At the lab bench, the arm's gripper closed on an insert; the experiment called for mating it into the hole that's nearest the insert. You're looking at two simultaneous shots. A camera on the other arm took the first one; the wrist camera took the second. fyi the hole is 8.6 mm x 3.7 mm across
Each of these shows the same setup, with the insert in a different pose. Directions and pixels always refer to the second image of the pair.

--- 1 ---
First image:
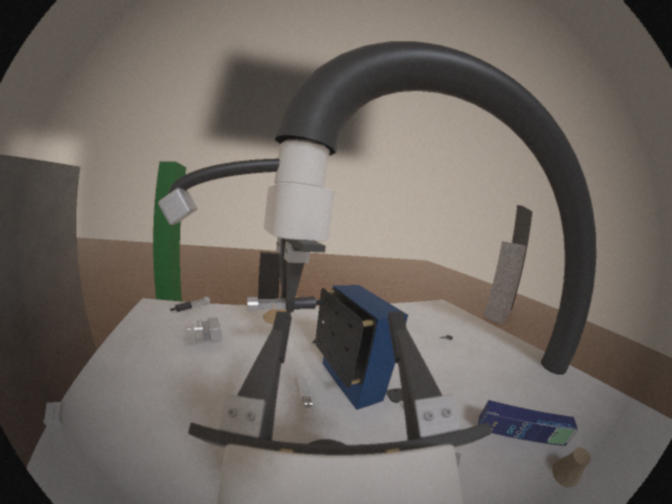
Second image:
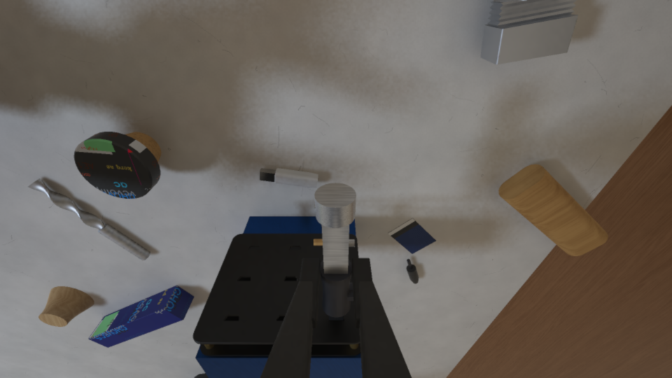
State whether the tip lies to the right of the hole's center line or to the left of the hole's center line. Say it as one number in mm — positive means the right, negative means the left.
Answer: 0

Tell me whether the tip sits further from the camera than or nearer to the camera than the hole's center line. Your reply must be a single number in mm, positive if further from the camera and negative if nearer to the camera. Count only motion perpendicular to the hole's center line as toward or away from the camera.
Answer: 0

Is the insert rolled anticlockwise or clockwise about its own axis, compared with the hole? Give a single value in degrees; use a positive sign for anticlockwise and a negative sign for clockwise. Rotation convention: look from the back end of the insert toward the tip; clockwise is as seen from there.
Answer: 0

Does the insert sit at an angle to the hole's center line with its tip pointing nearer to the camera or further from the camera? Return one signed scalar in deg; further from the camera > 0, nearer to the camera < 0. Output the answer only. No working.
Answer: 0
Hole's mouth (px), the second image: (336, 317)

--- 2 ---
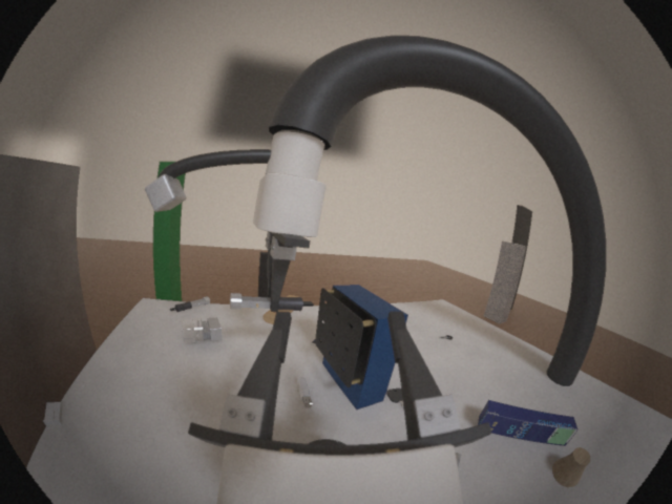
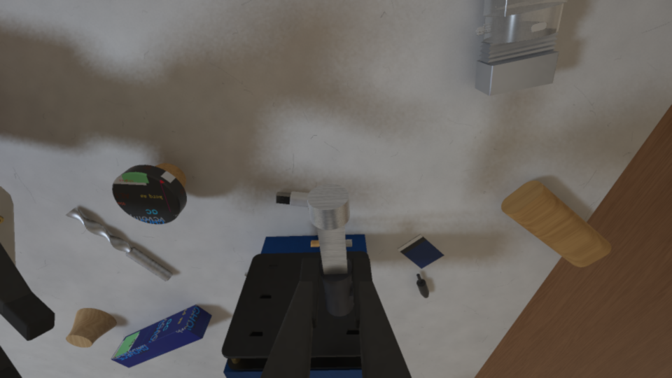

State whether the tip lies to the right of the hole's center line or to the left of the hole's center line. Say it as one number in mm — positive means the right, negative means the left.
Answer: -7

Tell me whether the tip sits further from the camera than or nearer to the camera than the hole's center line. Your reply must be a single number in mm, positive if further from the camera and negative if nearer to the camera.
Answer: -1

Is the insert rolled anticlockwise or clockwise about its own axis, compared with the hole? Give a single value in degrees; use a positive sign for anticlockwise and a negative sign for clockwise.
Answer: 0

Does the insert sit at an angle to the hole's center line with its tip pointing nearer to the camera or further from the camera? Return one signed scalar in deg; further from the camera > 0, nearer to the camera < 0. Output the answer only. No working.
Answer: +4
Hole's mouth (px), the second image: (353, 331)

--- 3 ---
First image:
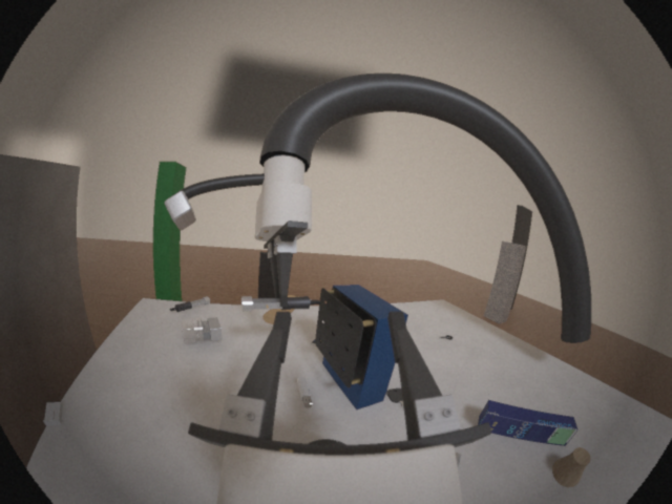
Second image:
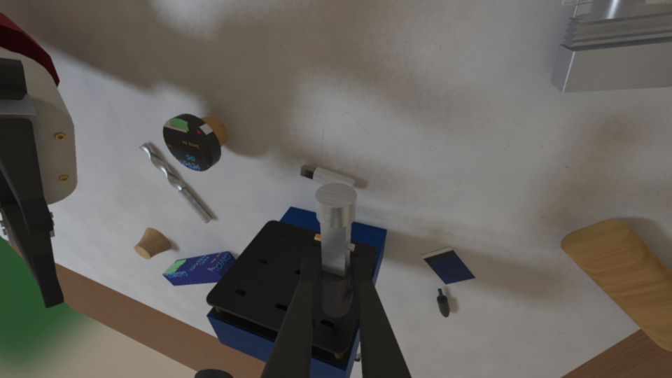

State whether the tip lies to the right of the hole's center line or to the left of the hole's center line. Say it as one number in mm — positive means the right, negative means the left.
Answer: +5

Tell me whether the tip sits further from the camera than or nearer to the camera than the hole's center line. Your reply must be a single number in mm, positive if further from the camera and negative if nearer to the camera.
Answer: 0

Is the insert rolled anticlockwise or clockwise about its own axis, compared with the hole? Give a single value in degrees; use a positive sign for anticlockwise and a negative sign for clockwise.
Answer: 0

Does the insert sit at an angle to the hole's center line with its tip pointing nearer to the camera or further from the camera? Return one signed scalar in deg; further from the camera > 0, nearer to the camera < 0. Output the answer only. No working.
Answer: 0
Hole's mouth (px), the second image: (327, 322)
